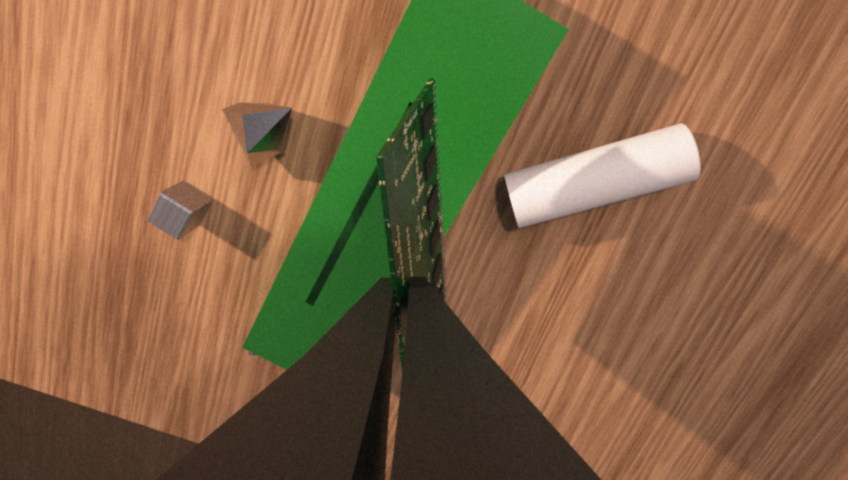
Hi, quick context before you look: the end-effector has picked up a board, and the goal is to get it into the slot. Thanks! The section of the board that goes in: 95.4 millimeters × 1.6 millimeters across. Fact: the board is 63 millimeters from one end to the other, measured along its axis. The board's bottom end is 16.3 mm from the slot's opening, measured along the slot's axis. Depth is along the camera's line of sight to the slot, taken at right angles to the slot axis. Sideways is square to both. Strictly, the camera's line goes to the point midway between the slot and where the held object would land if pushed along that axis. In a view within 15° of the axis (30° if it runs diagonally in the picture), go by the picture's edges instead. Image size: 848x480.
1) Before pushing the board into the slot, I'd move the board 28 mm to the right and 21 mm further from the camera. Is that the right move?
No. That move goes the wrong way. Swing the board's tail end 14° nearer to the camera, pivoting on its leading end. Turn it 31° clockwise, as seen from its tail end. Shift the board 28 mm to the left and 21 mm further from the camera. Then push it straight in.
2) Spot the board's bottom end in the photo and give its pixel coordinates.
[439, 208]
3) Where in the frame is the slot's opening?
[357, 211]
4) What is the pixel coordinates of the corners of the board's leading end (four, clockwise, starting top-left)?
[430, 85], [435, 85], [447, 304], [443, 304]
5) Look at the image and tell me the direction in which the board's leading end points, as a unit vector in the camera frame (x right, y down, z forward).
[0.21, -0.54, 0.82]
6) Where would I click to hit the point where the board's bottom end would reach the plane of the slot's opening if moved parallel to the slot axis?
[442, 195]
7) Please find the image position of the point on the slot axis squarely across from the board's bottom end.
[349, 224]
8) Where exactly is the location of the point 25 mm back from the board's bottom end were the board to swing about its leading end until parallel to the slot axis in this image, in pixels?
[435, 230]
